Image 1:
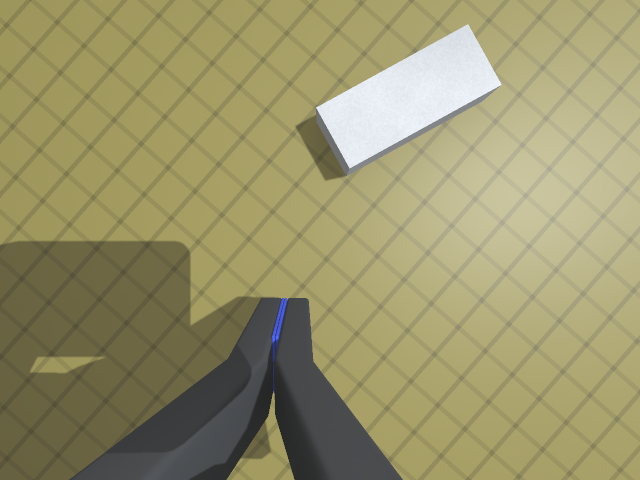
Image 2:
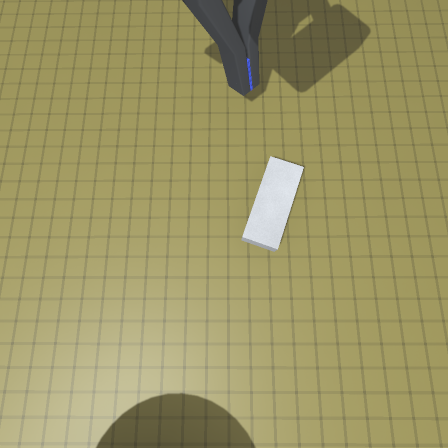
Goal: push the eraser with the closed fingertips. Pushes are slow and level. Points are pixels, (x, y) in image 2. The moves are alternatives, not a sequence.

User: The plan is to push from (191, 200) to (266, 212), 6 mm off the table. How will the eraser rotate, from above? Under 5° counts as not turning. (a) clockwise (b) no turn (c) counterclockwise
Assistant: c

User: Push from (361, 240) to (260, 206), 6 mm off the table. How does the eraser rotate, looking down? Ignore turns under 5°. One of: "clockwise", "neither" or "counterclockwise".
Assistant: clockwise

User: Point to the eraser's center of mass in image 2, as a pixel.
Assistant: (272, 203)
